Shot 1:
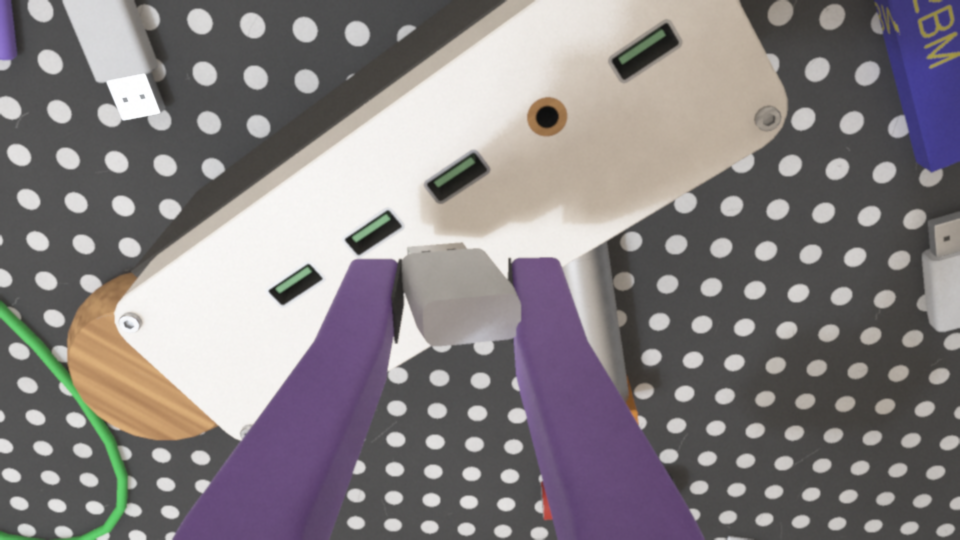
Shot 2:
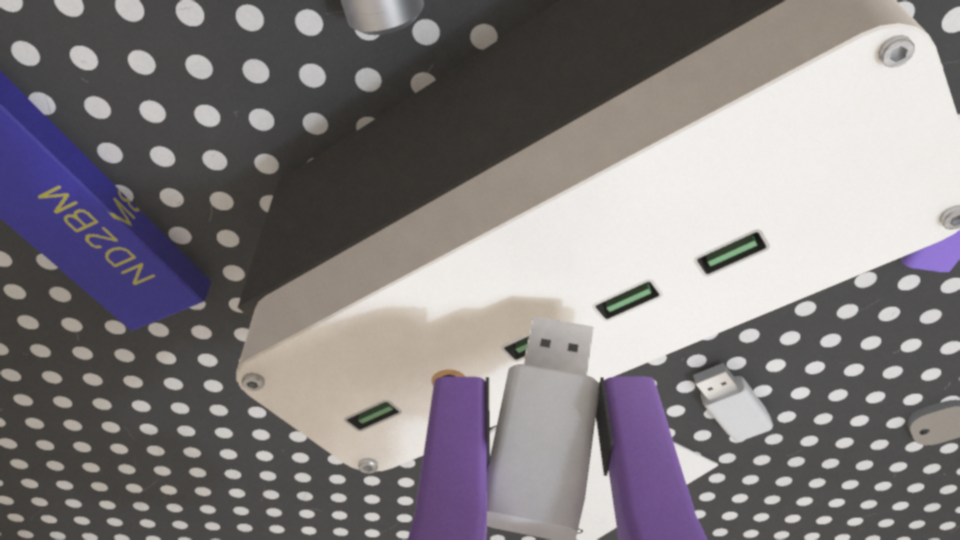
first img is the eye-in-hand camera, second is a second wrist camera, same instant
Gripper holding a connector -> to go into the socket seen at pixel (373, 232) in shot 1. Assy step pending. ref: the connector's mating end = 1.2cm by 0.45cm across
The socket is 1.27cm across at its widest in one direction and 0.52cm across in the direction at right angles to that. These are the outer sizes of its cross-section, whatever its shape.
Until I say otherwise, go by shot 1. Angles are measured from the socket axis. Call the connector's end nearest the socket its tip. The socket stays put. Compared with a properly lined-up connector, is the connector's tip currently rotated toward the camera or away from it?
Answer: The tip is rotated 14° away from the camera.
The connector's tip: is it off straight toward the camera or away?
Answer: Away, by 14°.
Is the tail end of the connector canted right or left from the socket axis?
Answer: Right
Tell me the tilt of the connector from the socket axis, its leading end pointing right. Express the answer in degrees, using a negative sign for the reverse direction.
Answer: -9
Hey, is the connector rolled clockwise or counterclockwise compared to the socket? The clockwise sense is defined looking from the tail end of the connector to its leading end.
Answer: Clockwise
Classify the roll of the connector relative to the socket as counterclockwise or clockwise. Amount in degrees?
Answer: 35° clockwise
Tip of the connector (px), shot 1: (435, 254)
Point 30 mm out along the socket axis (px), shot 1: (353, 303)
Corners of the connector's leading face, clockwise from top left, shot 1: (406, 246), (463, 241), (464, 262), (407, 267)
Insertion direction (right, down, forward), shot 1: [0.00, -0.48, 0.88]
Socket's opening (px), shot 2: (627, 300)
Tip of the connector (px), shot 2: (562, 326)
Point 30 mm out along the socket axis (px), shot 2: (651, 419)
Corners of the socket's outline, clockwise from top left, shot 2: (594, 305), (649, 280), (660, 295), (605, 320)
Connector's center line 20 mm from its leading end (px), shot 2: (547, 418)
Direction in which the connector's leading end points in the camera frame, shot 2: [0.20, -0.79, 0.58]
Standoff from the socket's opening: 8.4 mm
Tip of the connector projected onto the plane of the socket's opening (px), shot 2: (559, 297)
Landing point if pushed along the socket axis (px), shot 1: (437, 236)
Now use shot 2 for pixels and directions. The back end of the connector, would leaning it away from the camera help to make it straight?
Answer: No
